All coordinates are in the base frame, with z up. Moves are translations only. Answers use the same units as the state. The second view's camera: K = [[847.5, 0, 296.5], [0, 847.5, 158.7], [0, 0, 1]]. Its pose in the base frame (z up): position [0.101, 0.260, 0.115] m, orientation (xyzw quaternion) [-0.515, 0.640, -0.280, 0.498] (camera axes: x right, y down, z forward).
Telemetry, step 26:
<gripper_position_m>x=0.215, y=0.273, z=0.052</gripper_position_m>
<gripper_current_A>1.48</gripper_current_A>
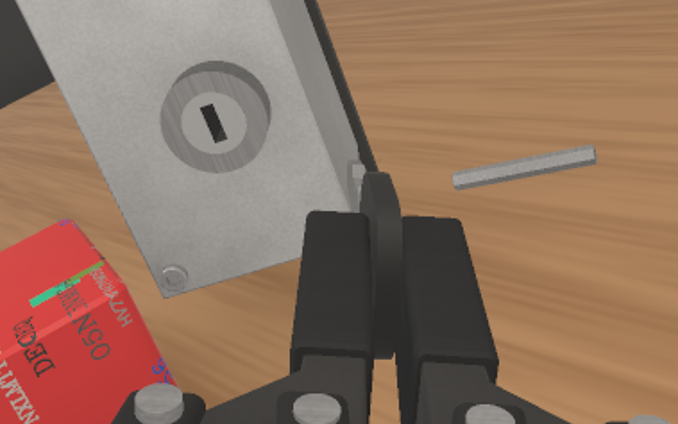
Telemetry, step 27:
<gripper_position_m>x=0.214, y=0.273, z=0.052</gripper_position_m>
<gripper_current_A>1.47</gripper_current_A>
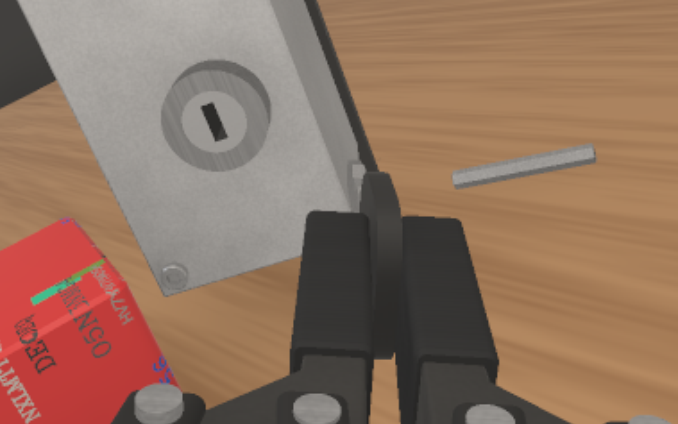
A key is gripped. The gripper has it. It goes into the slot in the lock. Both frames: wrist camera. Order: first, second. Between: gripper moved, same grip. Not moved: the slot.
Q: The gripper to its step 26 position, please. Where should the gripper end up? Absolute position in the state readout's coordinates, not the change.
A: x=0.215, y=0.273, z=0.052
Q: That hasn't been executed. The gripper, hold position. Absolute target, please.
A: x=0.214, y=0.273, z=0.052
